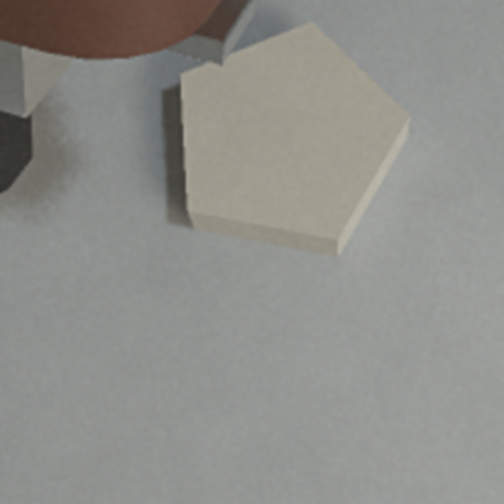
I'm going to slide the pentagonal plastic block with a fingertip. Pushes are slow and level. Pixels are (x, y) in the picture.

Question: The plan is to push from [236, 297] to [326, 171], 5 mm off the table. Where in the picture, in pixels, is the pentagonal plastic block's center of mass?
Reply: [287, 140]

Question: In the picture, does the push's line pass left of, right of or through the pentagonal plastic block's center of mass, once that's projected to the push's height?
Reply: Right of it

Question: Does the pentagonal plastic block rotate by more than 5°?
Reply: Yes
